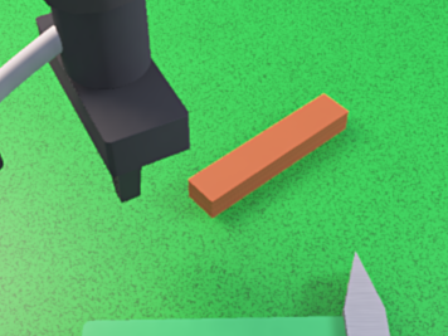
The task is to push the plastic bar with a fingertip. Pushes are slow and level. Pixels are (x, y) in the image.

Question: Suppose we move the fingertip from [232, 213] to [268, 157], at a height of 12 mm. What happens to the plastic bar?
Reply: It slides, and turns clockwise by about 15° (seen from above).
